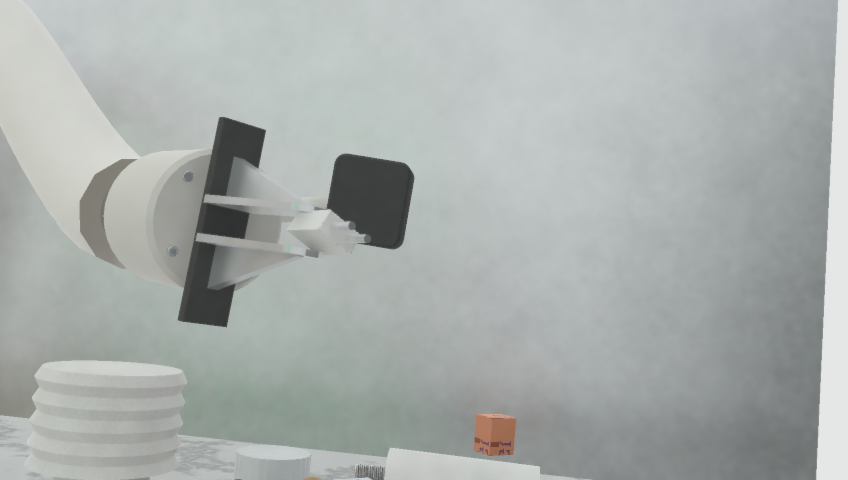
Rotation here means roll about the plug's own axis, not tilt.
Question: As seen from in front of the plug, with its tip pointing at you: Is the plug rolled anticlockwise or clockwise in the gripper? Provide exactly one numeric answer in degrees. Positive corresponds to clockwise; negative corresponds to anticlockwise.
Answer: 25

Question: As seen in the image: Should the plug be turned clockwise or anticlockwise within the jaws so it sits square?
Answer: anticlockwise

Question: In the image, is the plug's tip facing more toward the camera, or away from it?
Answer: toward

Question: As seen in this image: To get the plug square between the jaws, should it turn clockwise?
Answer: no
